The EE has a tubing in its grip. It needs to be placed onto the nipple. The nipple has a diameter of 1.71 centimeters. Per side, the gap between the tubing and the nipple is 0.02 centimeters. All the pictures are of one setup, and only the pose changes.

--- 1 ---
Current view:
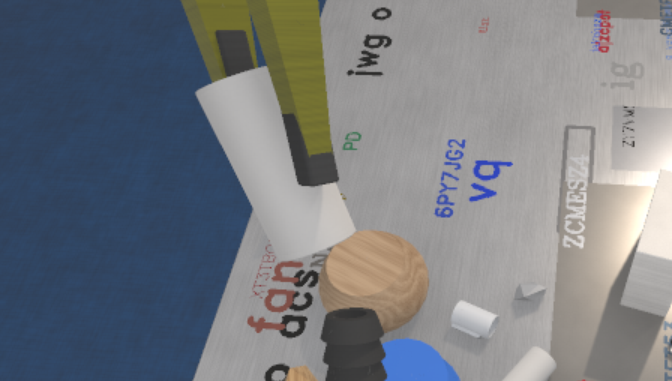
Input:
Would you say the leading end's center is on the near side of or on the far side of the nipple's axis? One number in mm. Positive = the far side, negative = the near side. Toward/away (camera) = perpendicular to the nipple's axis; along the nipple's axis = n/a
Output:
13
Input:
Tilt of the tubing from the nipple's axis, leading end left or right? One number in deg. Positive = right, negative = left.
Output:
19
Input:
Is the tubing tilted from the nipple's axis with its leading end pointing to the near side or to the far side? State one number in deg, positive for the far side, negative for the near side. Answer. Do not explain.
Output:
1
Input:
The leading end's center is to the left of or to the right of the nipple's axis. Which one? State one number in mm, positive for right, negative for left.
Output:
-7
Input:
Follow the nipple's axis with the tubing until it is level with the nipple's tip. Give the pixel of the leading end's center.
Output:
(324, 304)
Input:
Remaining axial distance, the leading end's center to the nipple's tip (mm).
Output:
17 mm

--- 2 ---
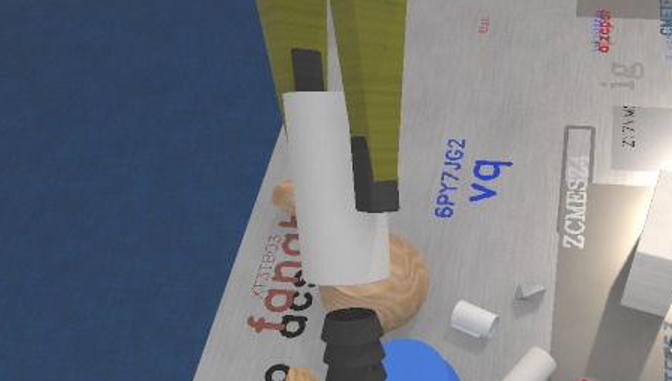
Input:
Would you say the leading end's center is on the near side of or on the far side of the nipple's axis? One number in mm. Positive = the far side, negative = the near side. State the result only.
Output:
0
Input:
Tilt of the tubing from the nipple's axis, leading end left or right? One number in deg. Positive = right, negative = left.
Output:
0
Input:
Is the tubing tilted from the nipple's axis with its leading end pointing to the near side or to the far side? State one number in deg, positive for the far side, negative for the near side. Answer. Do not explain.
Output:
0
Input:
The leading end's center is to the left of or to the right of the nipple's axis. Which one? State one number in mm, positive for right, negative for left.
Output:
0
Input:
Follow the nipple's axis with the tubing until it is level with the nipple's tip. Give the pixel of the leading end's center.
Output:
(351, 314)
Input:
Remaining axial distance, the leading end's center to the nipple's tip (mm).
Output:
10 mm

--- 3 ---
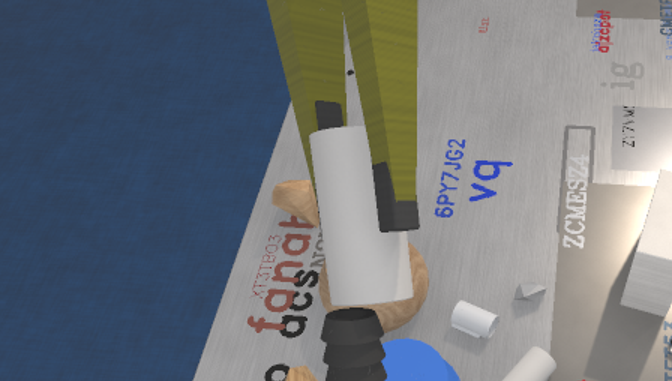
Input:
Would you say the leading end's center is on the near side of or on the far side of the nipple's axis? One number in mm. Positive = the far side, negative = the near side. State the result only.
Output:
4
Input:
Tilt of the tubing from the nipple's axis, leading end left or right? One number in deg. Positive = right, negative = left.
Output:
2
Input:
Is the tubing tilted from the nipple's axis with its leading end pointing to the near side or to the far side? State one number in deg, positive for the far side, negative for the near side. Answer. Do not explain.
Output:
-10
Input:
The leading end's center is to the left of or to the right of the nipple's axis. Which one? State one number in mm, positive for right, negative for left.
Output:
6
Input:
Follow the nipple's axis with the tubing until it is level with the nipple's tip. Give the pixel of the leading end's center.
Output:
(373, 308)
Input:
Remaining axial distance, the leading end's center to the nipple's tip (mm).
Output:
2 mm

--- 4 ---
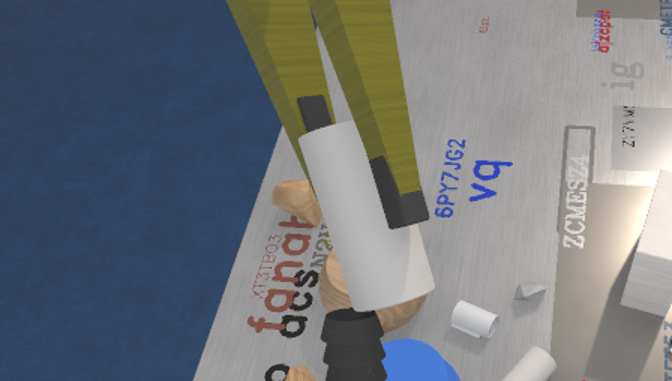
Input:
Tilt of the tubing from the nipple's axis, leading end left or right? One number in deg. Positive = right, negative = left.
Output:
13
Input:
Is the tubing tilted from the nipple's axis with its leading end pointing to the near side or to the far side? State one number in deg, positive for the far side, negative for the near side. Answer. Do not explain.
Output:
-6
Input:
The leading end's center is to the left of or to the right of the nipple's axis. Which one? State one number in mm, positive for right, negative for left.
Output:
12
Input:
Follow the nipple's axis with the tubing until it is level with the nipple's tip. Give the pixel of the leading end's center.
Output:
(396, 313)
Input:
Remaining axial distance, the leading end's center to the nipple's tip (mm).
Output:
4 mm
